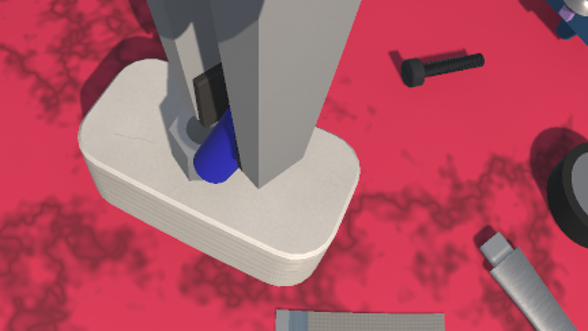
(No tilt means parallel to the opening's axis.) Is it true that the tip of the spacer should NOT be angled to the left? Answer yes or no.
yes

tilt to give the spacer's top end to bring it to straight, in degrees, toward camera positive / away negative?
-6°

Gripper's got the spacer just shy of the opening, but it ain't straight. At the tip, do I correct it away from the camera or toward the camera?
Toward

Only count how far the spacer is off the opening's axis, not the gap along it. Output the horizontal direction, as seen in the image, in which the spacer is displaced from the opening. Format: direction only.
right

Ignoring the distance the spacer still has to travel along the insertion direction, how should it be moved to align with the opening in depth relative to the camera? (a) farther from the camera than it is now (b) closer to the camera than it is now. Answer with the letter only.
a
